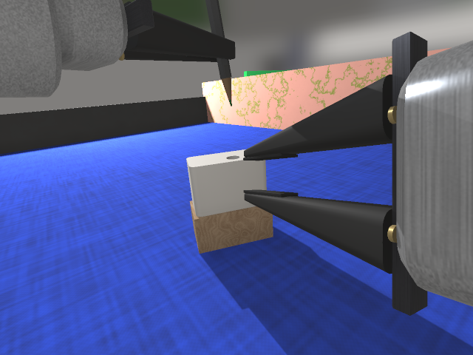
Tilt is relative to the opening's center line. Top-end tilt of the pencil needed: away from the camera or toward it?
The top end needs tilting 6° away from the camera.
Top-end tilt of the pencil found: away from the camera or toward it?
The top end is tilted 6° toward the camera.
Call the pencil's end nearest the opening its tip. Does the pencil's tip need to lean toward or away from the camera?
It needs to lean toward the camera.
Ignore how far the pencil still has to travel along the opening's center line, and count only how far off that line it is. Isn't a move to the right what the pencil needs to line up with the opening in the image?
No
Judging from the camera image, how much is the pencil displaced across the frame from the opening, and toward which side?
2.1 mm toward the right
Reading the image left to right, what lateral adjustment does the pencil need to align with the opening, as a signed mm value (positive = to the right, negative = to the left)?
-2.1 mm
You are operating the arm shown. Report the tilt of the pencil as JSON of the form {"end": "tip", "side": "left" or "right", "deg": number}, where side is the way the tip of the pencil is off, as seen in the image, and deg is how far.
{"end": "tip", "side": "right", "deg": 6}
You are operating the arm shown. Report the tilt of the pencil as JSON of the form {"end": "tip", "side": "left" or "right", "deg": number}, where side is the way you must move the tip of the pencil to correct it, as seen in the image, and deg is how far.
{"end": "tip", "side": "left", "deg": 6}
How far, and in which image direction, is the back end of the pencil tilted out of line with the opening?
6° to the left
